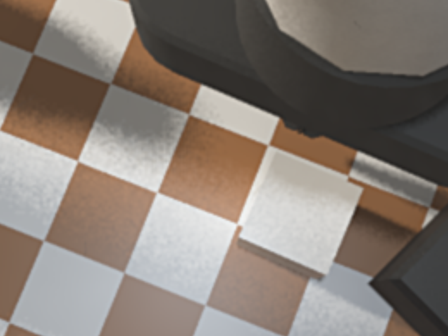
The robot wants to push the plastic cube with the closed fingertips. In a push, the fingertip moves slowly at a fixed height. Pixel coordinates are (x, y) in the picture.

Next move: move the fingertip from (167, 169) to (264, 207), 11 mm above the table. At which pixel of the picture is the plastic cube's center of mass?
(296, 217)

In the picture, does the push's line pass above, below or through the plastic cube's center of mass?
Through it

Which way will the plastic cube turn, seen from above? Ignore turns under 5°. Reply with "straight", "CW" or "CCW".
straight
